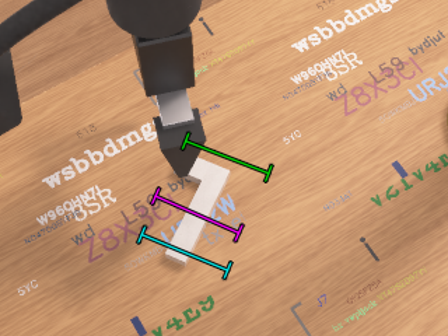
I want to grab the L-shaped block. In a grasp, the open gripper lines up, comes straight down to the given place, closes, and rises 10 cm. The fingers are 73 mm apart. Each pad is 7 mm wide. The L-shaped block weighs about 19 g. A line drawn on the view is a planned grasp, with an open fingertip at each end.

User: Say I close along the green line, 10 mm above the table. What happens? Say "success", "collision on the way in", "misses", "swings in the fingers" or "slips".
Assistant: misses
